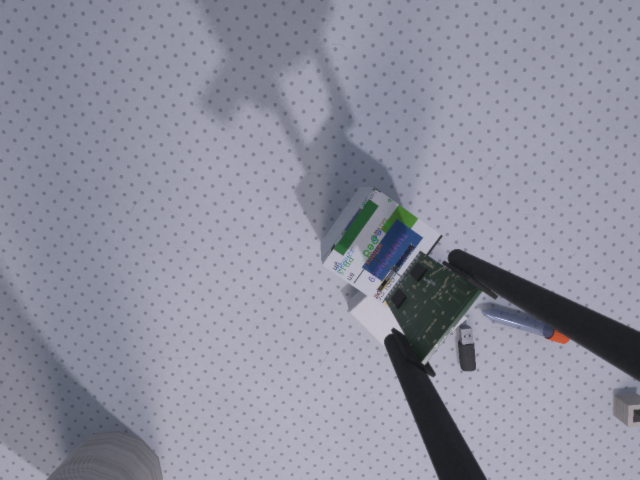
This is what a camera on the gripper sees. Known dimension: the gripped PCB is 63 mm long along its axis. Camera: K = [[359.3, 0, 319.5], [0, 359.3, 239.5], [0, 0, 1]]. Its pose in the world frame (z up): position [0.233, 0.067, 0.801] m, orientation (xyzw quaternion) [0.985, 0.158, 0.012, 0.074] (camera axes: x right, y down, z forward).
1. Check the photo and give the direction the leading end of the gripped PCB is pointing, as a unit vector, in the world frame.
[0.00, 0.00, -1.00]
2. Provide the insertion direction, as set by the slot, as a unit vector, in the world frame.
[0.00, 0.00, -1.00]
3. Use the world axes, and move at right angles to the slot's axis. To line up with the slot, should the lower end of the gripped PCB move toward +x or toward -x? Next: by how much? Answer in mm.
0.2 mm -x
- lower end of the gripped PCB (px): (403, 275)
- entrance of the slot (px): (395, 268)
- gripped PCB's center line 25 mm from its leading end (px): (417, 291)
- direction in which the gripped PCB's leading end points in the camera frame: [0.00, -0.15, 0.99]
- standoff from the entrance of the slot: 15.9 mm
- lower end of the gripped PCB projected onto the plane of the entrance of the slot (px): (396, 268)
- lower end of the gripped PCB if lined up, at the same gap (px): (402, 275)
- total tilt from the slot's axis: 0.1°
